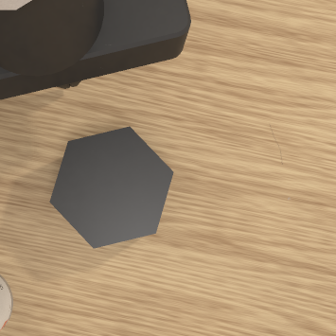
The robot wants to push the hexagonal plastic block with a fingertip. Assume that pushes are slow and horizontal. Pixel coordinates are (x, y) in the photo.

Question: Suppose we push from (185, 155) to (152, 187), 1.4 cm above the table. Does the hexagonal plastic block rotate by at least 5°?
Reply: Yes.
